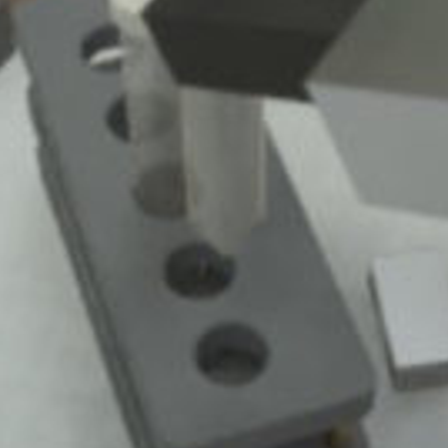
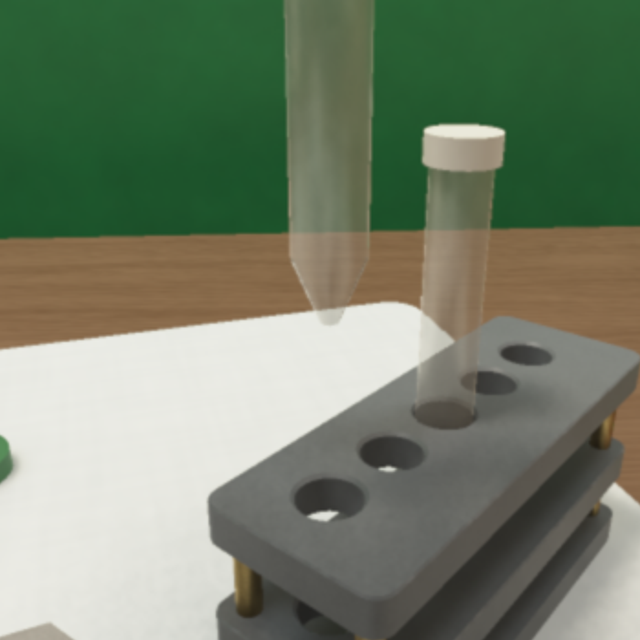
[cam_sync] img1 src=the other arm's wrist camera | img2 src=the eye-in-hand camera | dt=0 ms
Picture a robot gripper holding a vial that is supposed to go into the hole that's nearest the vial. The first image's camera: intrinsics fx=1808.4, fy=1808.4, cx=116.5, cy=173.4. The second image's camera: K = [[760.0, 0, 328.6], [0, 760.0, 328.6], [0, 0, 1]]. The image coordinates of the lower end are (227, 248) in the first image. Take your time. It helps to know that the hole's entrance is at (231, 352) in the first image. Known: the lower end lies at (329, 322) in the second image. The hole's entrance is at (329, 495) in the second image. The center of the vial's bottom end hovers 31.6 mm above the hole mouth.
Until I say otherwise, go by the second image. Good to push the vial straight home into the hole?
Yes. It's lined up and straight, so slide it straight in.
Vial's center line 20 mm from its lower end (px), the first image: (224, 171)
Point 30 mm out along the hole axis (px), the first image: (227, 253)
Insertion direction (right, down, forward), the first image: [0.07, 0.59, 0.80]
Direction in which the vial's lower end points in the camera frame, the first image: [0.07, 0.59, 0.80]
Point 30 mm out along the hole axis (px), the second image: (329, 331)
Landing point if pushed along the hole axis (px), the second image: (329, 495)
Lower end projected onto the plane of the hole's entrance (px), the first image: (231, 352)
